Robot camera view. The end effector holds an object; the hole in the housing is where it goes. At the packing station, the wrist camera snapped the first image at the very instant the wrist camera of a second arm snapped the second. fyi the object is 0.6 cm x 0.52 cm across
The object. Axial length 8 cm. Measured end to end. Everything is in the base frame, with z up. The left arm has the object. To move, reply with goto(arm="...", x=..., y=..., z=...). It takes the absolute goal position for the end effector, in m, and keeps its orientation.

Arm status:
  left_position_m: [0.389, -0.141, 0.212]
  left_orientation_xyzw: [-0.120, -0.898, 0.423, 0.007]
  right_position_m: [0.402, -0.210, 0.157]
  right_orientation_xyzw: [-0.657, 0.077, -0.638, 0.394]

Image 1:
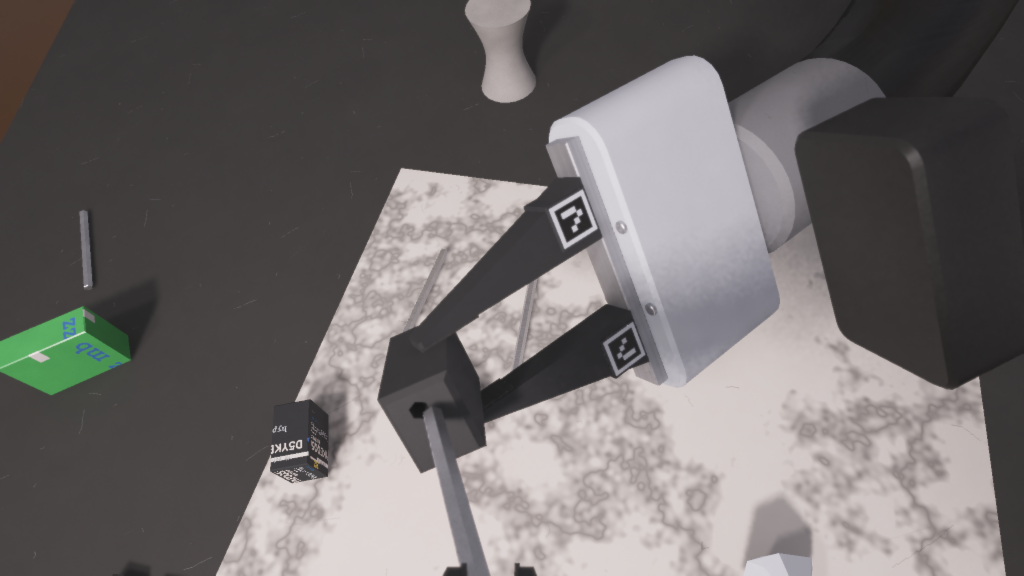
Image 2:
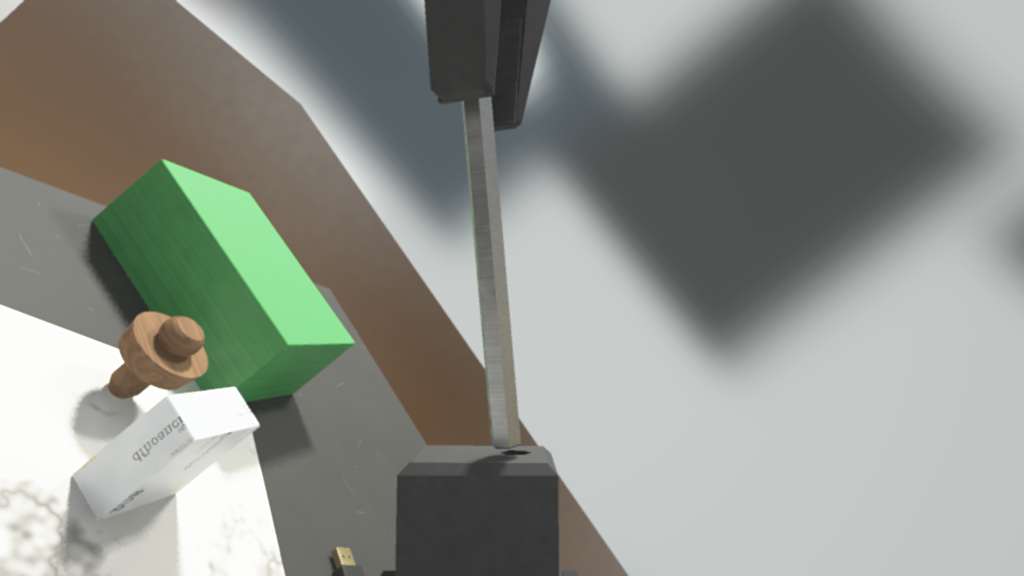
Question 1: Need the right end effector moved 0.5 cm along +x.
goto(arm="right", x=0.407, y=-0.210, z=0.157)
